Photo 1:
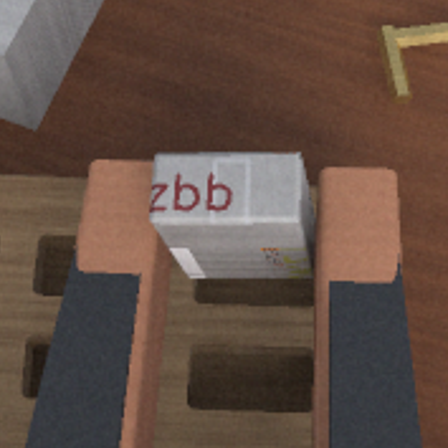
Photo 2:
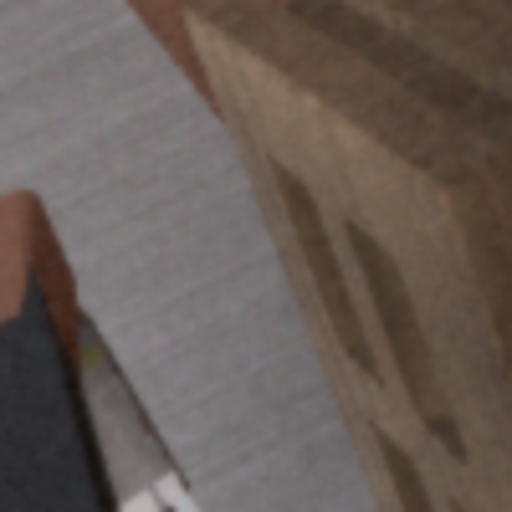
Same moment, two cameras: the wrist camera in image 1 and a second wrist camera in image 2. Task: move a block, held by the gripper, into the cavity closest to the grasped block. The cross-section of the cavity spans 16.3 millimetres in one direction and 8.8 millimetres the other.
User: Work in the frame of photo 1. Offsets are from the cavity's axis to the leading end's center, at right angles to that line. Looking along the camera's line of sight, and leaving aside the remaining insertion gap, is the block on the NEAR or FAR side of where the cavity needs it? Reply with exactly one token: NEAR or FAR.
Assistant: NEAR

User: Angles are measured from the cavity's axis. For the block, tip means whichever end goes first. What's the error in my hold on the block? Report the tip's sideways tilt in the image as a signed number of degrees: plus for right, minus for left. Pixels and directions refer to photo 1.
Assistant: 6°

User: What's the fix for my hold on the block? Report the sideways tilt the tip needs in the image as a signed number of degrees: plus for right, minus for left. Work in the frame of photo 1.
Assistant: -6°

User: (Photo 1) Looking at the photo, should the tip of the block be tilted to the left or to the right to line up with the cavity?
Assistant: To the left.

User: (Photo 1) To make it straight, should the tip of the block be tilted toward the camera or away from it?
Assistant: The tip should be tilted 2° toward the camera.
